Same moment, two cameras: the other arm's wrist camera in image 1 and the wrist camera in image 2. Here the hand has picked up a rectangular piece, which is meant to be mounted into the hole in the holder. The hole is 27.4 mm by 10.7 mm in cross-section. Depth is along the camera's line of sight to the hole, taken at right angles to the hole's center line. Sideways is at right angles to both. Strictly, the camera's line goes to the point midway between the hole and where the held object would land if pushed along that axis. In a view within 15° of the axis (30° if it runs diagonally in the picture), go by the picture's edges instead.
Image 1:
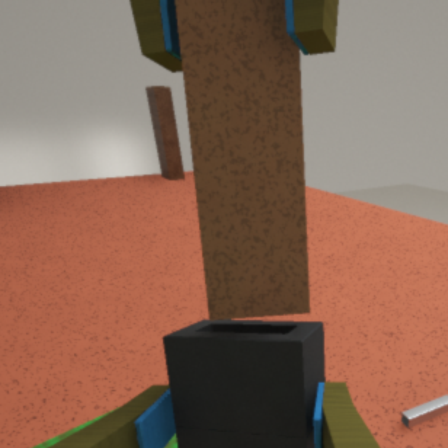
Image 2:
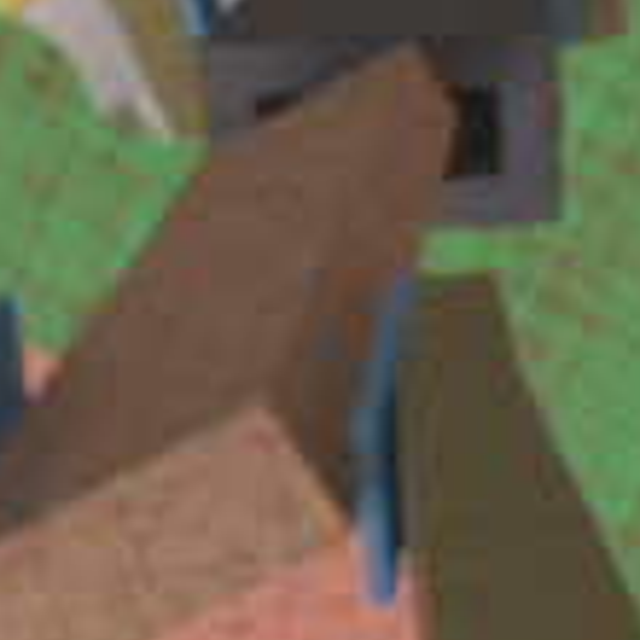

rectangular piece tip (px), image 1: (259, 313)
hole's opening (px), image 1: (247, 328)
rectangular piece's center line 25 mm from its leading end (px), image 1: (252, 218)
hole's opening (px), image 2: (380, 136)
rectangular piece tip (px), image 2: (330, 136)
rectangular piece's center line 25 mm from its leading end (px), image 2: (293, 210)
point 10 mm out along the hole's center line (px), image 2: (369, 163)
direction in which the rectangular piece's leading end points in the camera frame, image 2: [0.00, -0.30, 0.95]
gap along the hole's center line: 0.005 m
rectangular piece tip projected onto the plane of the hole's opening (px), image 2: (336, 124)
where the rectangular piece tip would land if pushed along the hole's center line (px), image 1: (260, 330)
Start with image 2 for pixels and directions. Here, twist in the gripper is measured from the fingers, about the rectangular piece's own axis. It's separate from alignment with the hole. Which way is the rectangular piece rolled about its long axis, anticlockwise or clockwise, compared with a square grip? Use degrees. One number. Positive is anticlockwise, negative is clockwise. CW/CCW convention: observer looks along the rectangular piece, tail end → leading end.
27
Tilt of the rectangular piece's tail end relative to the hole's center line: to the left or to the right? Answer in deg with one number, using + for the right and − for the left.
0
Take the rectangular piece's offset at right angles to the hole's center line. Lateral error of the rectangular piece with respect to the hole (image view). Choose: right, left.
Left
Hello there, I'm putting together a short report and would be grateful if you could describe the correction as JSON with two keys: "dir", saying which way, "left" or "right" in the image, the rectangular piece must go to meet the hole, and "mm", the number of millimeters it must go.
{"dir": "right", "mm": 5}
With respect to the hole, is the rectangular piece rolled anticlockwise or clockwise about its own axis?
anticlockwise
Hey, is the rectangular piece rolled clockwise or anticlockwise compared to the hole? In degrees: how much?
anticlockwise, 27°
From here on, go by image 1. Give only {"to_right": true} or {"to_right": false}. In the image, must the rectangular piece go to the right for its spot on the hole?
{"to_right": false}
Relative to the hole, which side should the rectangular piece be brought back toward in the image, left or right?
Left
